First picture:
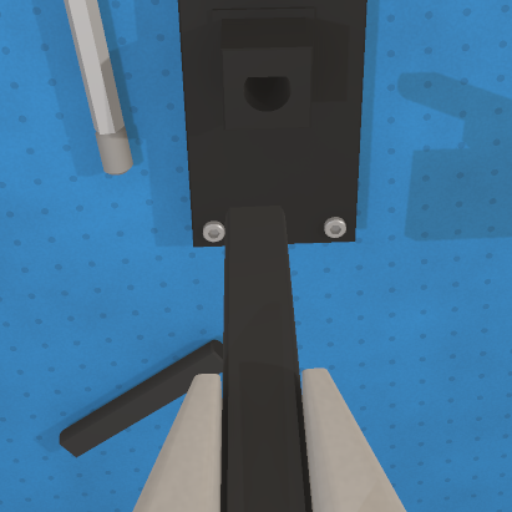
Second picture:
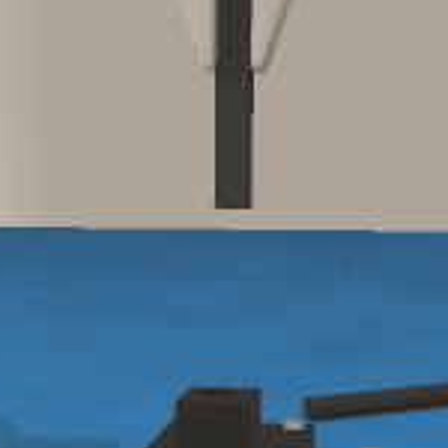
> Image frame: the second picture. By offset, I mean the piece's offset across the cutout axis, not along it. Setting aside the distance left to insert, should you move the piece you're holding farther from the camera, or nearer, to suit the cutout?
Farther
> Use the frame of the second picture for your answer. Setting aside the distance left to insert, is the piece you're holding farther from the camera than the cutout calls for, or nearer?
Nearer
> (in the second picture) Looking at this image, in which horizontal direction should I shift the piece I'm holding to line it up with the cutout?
To the left.
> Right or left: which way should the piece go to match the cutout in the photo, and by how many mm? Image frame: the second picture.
Left, 3.5 mm
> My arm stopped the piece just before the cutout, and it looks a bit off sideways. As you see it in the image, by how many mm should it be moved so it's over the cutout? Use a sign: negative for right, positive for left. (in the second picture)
+3.5 mm
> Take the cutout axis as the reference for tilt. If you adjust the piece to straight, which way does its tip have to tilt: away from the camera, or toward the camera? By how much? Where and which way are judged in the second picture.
Away from the camera, 4 degrees
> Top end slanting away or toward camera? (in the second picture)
away
